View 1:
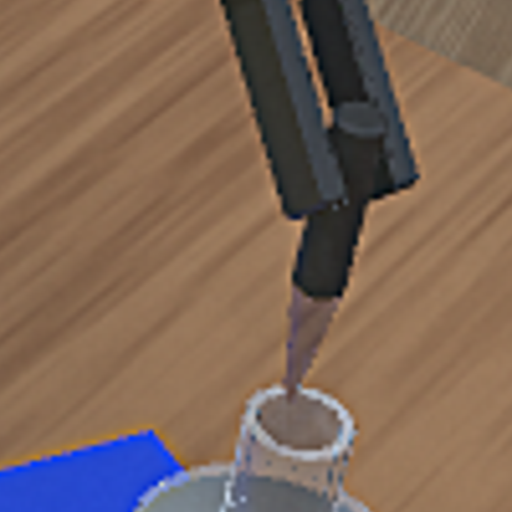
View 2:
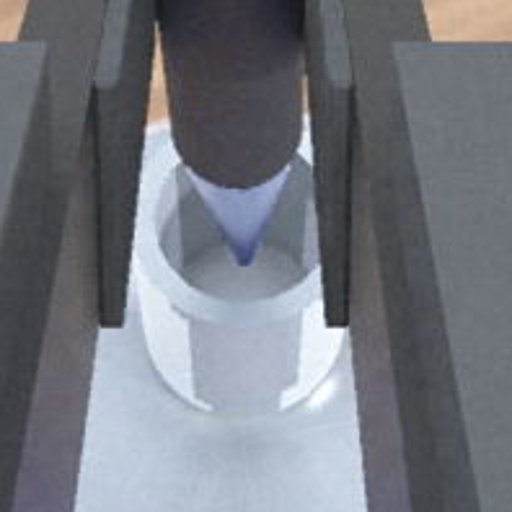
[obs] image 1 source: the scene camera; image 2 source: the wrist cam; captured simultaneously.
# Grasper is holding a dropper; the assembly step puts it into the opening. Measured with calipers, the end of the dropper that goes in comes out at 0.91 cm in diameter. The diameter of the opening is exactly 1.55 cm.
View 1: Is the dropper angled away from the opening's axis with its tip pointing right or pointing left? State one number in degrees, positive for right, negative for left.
-1
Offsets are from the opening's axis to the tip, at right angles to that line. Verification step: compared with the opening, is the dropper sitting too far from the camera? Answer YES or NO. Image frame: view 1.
YES
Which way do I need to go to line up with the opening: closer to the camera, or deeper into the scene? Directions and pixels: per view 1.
Closer to the camera.
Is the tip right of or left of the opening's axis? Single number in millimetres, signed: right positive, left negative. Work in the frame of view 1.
-2.9
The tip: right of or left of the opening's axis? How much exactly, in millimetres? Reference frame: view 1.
Left, 2.9 mm
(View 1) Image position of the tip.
(288, 399)
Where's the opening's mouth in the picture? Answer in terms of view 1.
(300, 422)
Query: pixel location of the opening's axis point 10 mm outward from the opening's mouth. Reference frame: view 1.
(310, 379)
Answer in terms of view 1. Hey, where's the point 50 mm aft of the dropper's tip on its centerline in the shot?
(346, 174)
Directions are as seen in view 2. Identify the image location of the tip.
(243, 256)
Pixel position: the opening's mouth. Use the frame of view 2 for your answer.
(243, 217)
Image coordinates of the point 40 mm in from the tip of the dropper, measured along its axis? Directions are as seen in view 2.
(232, 43)
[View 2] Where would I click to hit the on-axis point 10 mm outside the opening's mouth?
(243, 172)
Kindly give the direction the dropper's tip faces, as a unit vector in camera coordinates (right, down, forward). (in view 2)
[0.01, 0.48, 0.88]
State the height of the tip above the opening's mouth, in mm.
1.8 mm
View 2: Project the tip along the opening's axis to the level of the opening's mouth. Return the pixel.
(244, 264)
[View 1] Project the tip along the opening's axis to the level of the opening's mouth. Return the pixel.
(286, 407)
